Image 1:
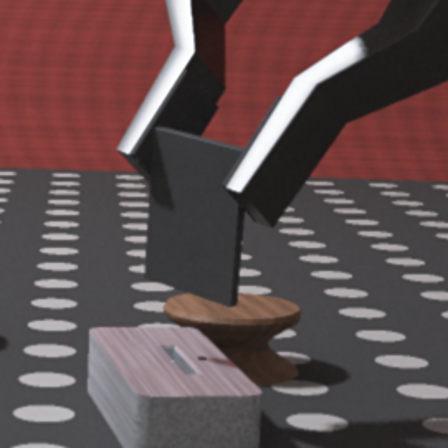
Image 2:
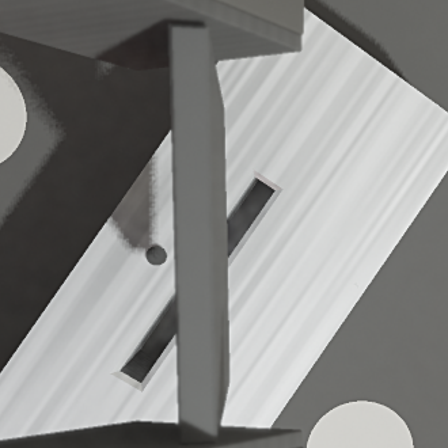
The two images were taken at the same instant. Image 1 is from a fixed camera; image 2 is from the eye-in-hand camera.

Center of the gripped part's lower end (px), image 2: [214, 245]
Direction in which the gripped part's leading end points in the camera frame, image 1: [-0.05, 0.96, 0.29]
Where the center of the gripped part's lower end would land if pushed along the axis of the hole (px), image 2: [230, 233]
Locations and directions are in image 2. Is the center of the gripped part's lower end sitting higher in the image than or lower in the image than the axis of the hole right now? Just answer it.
Higher
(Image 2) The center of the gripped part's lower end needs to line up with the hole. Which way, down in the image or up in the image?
Down
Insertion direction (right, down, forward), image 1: [-0.03, 0.98, 0.18]
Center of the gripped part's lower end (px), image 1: [189, 291]
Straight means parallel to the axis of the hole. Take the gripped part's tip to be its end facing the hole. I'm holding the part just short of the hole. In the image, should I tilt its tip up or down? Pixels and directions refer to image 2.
Up
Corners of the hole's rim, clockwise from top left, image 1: [162, 346], [173, 346], [199, 373], [187, 373]
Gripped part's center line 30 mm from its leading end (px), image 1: [199, 147]
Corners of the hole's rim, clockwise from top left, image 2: [254, 176], [275, 190], [140, 384], [118, 371]
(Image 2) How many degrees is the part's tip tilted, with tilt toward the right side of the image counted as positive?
-4°
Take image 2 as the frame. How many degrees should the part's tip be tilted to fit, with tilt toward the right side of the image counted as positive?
4°
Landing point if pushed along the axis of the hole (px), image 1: [186, 366]
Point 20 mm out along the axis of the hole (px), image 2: [168, 307]
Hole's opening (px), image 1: [180, 359]
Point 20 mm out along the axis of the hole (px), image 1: [184, 265]
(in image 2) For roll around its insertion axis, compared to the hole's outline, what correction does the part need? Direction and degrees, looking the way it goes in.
Clockwise 34°
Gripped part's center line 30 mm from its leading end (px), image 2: [195, 237]
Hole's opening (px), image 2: [197, 280]
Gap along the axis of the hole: 15.6 mm
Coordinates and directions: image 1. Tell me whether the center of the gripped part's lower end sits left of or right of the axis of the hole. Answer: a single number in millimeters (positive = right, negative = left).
+1.3
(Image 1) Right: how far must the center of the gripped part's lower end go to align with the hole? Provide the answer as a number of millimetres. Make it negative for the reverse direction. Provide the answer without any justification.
-1.3
